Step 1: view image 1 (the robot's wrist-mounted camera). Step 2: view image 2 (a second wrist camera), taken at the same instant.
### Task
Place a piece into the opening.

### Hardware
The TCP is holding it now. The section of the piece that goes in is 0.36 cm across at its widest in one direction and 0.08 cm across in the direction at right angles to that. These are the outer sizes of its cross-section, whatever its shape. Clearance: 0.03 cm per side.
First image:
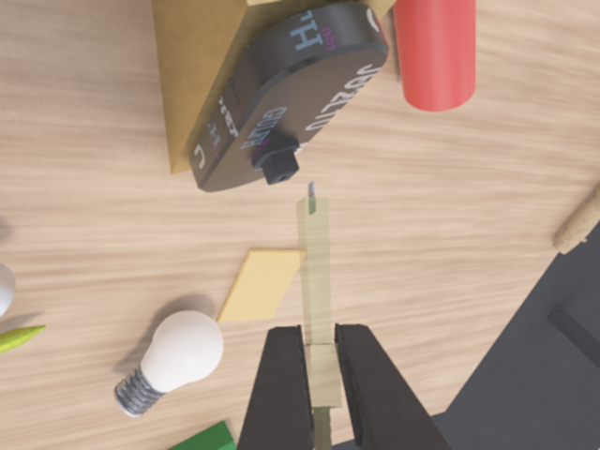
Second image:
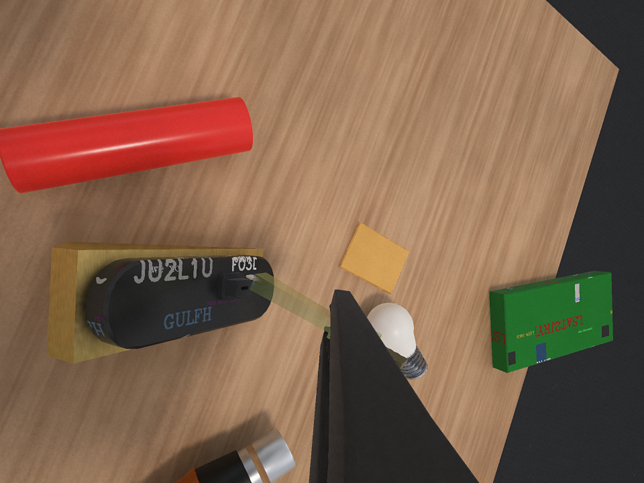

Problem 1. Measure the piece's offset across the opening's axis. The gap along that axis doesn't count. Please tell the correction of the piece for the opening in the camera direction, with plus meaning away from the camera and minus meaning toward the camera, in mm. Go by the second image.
+3 mm
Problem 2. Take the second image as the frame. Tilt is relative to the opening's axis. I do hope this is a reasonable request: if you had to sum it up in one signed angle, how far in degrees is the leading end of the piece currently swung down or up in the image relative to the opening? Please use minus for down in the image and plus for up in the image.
+19°
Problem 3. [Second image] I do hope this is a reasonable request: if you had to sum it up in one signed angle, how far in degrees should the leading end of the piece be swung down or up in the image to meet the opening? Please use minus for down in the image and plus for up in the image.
-19°
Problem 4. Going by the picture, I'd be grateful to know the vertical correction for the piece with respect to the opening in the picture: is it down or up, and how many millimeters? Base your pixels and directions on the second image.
Down, 5 mm
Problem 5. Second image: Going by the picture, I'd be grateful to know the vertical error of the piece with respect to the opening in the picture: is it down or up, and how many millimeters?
Up, 5 mm
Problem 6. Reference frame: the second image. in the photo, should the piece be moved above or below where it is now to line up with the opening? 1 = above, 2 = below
2
